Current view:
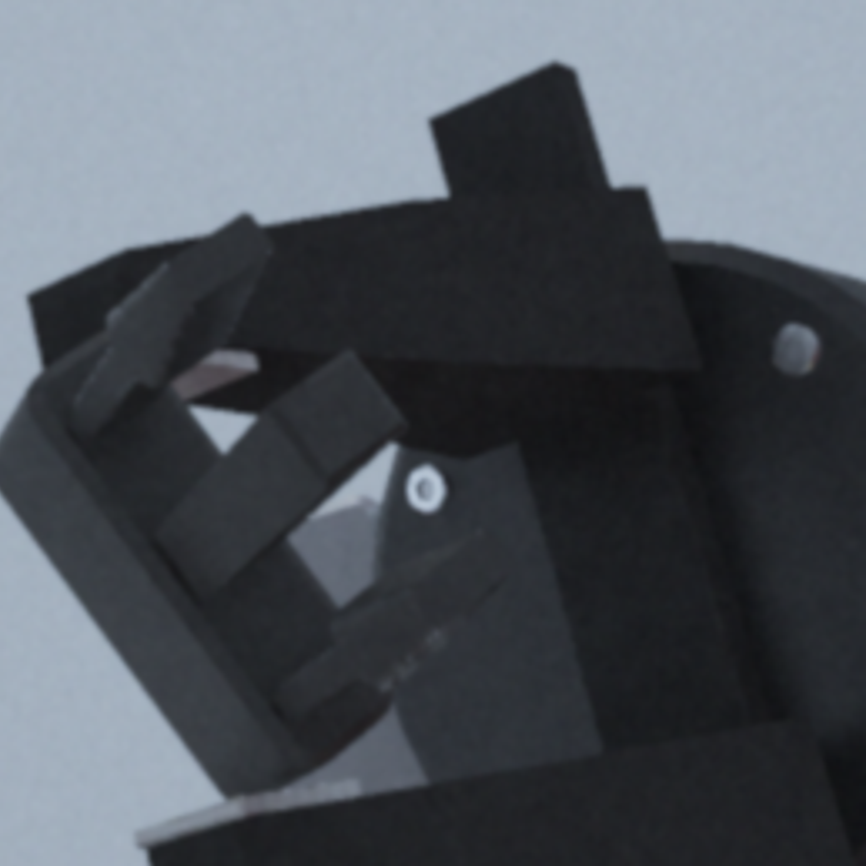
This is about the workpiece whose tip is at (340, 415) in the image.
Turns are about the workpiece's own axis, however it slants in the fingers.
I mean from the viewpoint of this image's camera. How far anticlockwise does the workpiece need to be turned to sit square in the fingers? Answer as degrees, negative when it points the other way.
-25

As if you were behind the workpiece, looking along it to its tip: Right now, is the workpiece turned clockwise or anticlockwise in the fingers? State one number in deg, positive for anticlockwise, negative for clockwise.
-25
